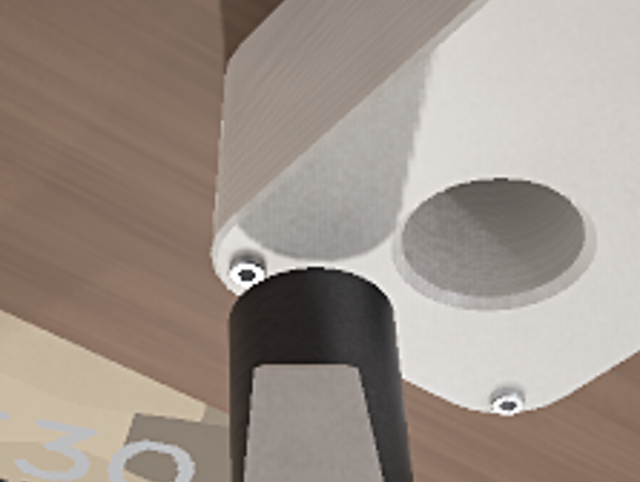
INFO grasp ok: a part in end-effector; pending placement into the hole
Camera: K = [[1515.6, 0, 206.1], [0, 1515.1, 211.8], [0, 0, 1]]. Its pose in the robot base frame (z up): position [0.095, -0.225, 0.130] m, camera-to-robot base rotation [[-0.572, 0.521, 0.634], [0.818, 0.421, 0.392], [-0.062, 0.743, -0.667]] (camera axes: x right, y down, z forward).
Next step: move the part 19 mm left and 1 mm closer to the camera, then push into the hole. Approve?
No. That move goes the wrong way. Tilt the part's rear end 3.8° left and 2.2° farther from the camera, pivoting on its tip. Move the part 19 mm right and 1 mm closer to the camera. Then push it straight in.
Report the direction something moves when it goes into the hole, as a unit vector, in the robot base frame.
[0.00, 0.00, -1.00]
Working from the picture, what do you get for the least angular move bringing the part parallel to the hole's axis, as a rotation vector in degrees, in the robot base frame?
[1, 4, 0]
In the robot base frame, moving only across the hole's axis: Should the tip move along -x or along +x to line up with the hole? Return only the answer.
-x
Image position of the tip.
[311, 323]
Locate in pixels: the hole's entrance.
[493, 247]
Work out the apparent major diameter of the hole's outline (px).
184
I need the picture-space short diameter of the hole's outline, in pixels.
118
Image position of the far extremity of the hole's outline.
[491, 304]
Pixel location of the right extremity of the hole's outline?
[586, 245]
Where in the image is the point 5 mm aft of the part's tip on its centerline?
[313, 362]
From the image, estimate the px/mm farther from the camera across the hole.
6.4
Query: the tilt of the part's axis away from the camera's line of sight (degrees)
49.8
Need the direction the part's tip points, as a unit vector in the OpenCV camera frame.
[0.00, -0.71, 0.70]
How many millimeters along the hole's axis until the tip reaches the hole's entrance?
8 mm
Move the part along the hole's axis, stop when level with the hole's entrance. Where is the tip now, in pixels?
[312, 261]
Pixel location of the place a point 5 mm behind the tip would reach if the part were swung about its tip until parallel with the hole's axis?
[310, 363]
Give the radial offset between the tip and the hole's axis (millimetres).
19
